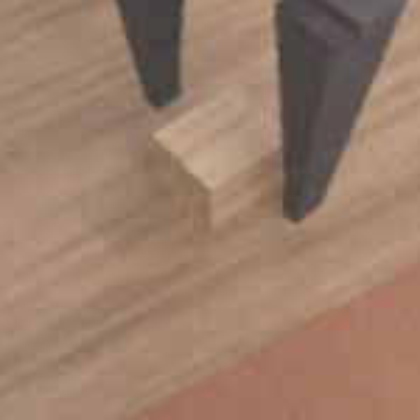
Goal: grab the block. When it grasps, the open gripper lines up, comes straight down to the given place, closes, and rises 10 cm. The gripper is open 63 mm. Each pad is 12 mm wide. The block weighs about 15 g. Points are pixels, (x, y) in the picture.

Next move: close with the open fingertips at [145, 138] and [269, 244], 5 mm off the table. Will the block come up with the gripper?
Yes.
